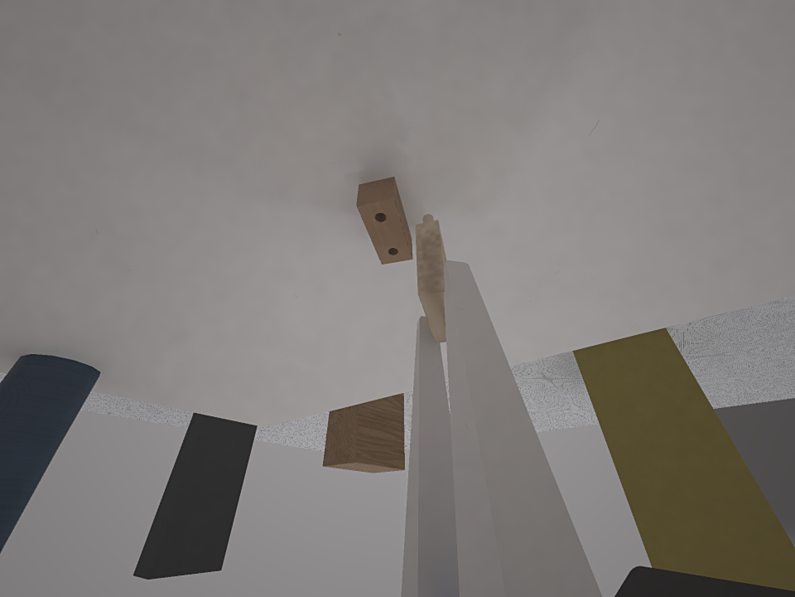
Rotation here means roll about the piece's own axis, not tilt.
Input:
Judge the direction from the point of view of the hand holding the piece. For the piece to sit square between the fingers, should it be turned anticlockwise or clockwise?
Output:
clockwise

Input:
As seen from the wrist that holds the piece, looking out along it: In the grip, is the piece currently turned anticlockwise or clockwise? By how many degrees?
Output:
anticlockwise, 26°

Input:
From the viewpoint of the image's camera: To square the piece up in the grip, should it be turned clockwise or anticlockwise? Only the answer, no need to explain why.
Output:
clockwise

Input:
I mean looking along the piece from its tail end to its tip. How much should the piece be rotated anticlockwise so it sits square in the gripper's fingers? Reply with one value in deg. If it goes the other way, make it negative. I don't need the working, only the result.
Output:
-26

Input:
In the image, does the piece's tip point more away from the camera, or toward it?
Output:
away
